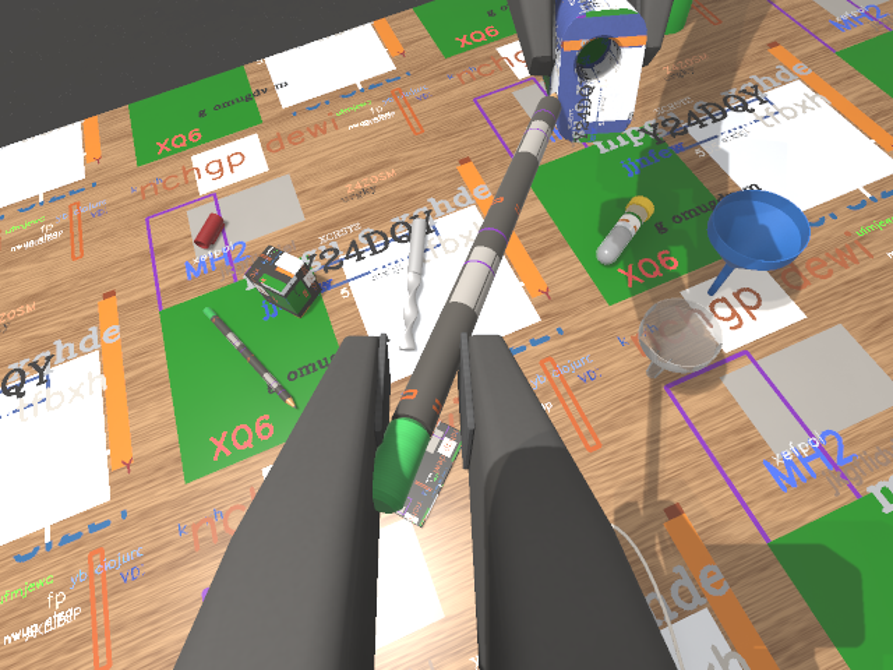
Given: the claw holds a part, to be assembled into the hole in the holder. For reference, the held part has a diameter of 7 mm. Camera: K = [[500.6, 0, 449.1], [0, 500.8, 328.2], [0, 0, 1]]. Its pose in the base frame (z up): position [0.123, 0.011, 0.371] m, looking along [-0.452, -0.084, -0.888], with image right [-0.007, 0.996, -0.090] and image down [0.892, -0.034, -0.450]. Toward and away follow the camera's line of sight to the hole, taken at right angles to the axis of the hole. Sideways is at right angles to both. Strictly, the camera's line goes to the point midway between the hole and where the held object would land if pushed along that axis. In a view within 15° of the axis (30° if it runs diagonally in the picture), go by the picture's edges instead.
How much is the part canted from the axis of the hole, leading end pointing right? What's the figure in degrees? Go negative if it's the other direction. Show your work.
Leading end at (555, 92)
50 mm back along its center line: (516, 183)
If it were straight, that would be at (580, 170)
The difference has a component of 63.4 px left
At about 4.33 px/mm, that's 63.4 / 4.33 = 14.6 mm
Its rear end leans asin(14.6 / 50) = 17° that way, so its leading end points right
Answer: 17
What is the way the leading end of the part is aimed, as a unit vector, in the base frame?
[-0.93, 0.29, -0.24]
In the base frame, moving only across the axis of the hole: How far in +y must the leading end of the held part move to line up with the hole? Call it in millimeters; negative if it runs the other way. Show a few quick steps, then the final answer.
Move right ≈ 14.3 mm, along [-0.15, 0.89, 0.44]
Move away from the camera ≈ -0.5 mm, along [0.29, 0.46, -0.84]
y: 14.3 × 0.89 + -0.5 × 0.46 = 12.5 mm
Answer: 12.5
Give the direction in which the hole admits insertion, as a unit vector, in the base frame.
[-0.95, 0.00, -0.32]
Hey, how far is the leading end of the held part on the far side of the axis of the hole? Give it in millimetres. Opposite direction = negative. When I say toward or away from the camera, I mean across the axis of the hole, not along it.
0.5
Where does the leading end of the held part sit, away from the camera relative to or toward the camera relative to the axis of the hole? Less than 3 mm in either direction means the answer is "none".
none
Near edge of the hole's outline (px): (590, 42)
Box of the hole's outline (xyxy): [576, 38, 622, 87]
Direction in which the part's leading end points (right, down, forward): [0.32, -0.73, 0.61]
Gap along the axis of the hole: 1.5 mm
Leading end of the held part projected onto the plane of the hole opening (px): (555, 91)
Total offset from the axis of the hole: 14.3 mm
